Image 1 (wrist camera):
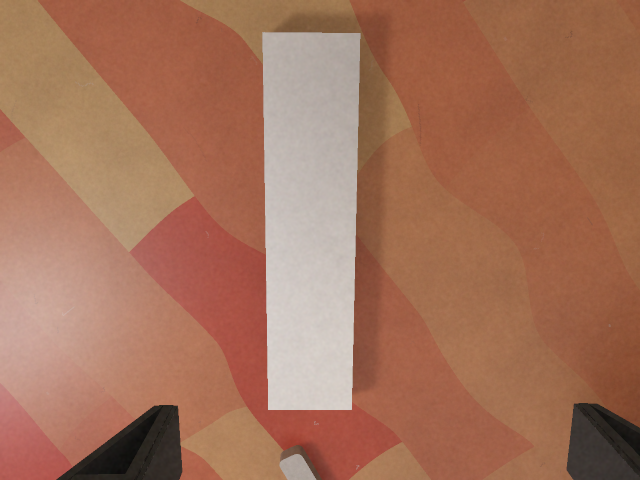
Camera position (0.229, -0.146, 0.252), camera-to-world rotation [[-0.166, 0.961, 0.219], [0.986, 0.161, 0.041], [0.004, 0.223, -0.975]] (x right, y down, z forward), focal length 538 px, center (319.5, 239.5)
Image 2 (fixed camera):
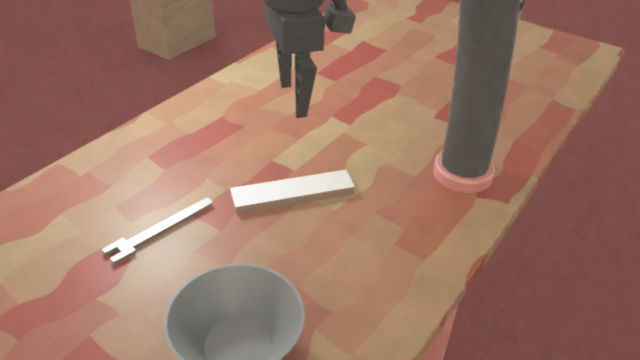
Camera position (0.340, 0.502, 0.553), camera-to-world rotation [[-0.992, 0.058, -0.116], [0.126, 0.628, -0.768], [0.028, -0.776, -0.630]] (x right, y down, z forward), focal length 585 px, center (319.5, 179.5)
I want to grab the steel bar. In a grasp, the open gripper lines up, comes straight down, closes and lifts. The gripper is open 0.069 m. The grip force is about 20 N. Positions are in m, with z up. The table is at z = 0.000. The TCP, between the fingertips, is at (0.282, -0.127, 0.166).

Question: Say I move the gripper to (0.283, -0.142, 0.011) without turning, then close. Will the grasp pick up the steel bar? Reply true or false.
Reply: true

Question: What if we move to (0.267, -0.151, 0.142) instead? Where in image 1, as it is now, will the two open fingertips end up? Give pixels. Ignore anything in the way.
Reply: (101, 293) and (423, 292)

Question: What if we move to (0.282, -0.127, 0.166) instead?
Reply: (180, 437) and (569, 435)
